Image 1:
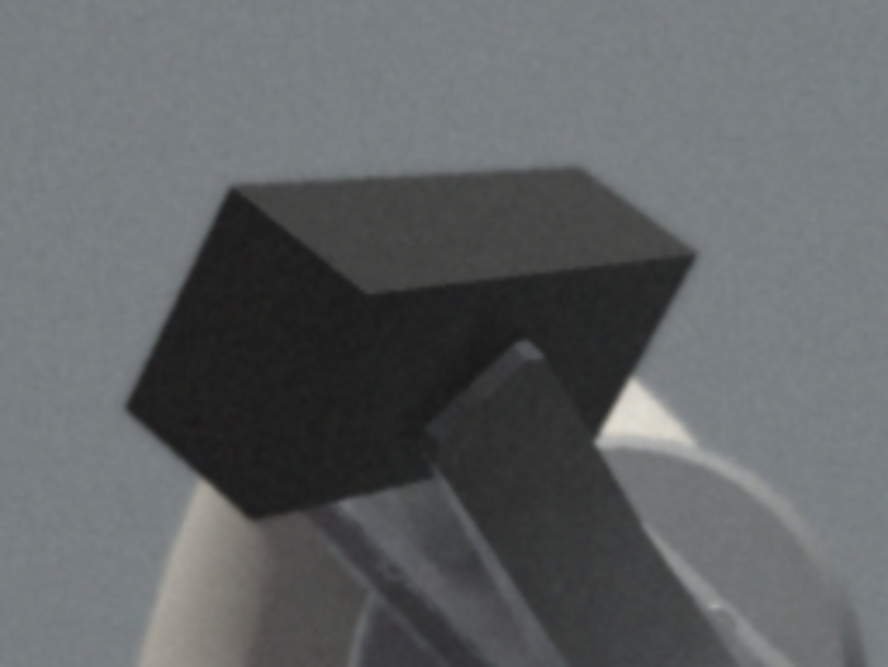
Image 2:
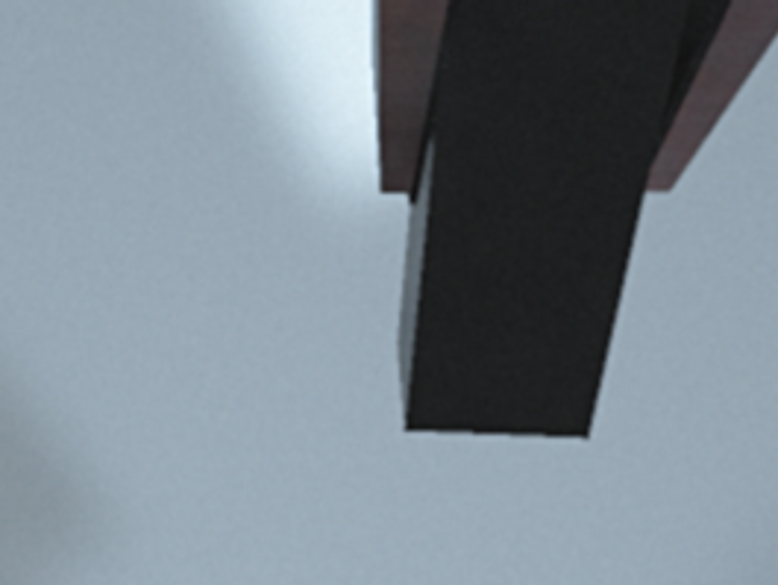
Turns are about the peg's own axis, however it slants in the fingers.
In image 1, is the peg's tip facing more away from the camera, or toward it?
Toward
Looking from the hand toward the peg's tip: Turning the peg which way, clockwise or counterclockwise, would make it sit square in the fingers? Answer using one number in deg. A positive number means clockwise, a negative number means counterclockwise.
-5
